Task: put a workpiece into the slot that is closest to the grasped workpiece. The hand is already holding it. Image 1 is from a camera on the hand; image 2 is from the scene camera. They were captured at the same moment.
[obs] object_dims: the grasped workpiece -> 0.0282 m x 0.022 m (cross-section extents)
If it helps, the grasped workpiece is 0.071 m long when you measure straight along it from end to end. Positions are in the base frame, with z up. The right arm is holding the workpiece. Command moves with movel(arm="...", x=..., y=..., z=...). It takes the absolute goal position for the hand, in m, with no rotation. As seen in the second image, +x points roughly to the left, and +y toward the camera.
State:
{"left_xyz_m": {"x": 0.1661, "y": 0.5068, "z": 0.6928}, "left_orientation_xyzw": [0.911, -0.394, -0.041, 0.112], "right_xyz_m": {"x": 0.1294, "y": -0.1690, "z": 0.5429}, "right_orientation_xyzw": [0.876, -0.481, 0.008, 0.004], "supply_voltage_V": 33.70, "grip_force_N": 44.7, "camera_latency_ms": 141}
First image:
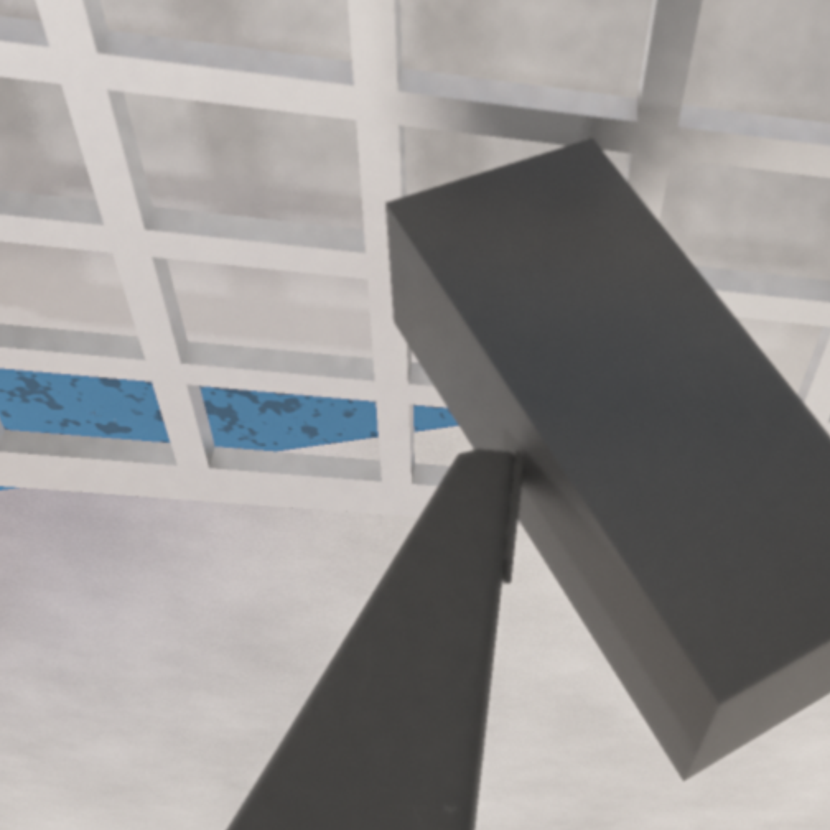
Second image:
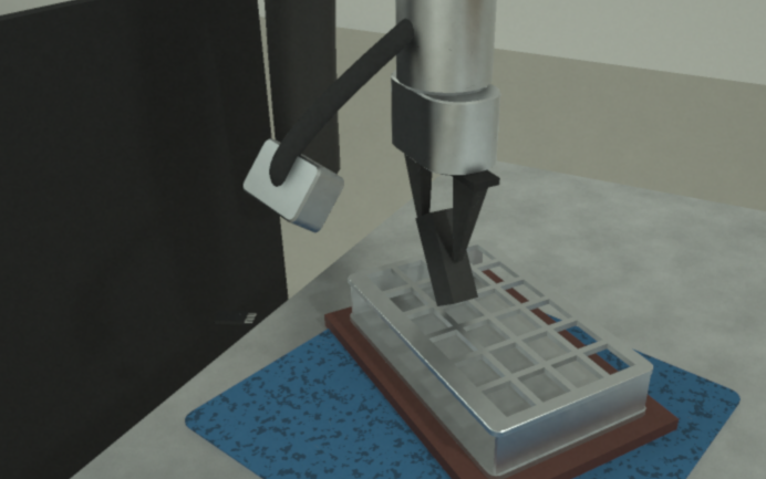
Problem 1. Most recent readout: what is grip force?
44.7 N
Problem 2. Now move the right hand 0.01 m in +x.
movel(arm="right", x=0.1394, y=-0.1690, z=0.5429)
